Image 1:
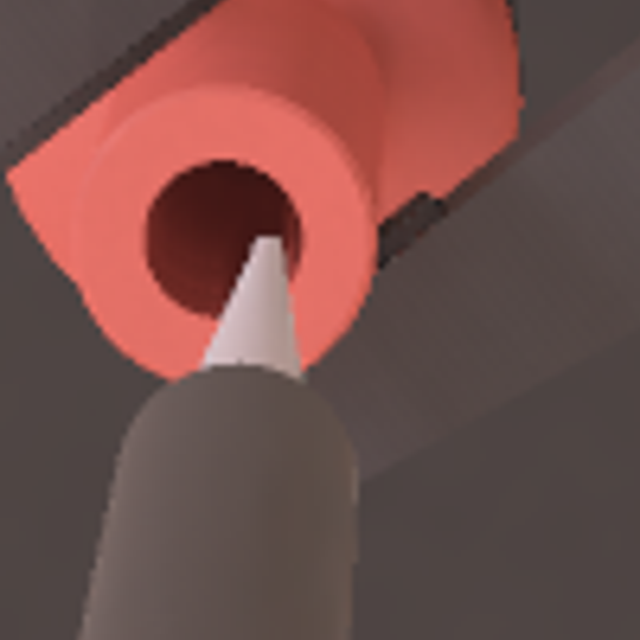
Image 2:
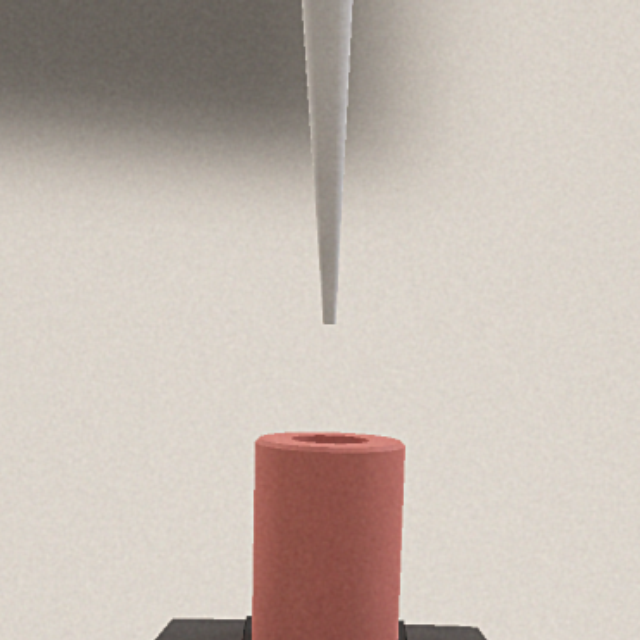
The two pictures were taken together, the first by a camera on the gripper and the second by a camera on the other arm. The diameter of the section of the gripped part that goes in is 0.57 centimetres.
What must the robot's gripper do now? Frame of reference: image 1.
Tilt the gripped part's back end 2.4° toward the top of the picture, pivoting on its tip. Move the gripped part 2 mm to the left and 1 mm toward the bottom of the picture. Then push it straight in.
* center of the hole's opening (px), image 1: (223, 240)
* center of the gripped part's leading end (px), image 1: (268, 248)
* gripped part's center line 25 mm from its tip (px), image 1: (250, 383)
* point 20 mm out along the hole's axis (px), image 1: (205, 320)
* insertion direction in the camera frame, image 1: [0.01, -0.27, 0.96]
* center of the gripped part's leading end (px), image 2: (329, 324)
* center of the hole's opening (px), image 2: (330, 439)
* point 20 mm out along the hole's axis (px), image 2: (336, 212)
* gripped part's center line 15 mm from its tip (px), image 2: (328, 146)
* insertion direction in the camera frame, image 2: [-0.03, 0.97, 0.22]
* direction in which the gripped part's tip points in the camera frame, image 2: [0.00, 0.98, 0.20]
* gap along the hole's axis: 10 mm
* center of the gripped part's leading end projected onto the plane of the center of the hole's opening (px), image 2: (326, 442)
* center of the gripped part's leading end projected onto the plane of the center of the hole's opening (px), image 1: (275, 209)
